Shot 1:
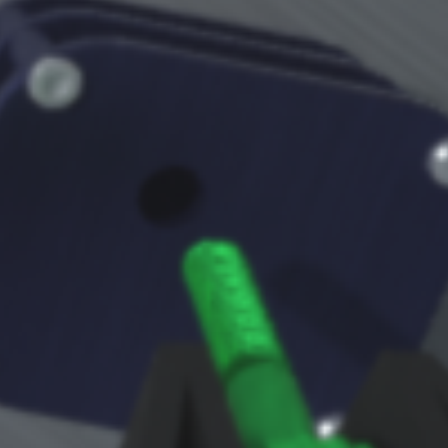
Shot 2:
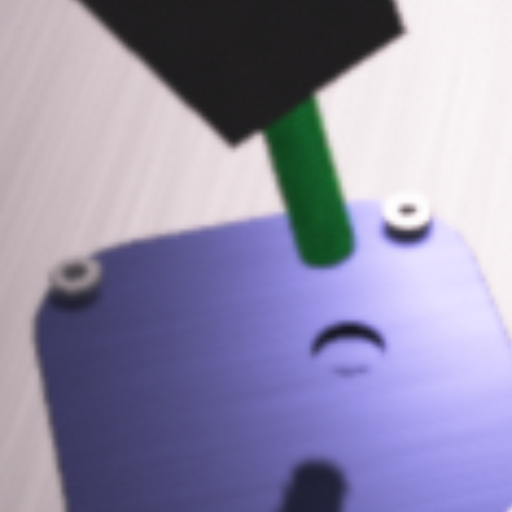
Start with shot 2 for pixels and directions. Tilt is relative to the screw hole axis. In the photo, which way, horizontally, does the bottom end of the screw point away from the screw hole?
Right

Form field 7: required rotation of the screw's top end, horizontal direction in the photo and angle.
Right, 10°

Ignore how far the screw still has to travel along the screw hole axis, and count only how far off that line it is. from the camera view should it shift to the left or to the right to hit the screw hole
to the right

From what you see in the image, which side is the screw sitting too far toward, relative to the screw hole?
The left

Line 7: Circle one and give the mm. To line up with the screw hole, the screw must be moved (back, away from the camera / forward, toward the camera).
Back, away from the camera, 0.9 mm

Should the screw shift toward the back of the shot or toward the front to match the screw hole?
Toward the back
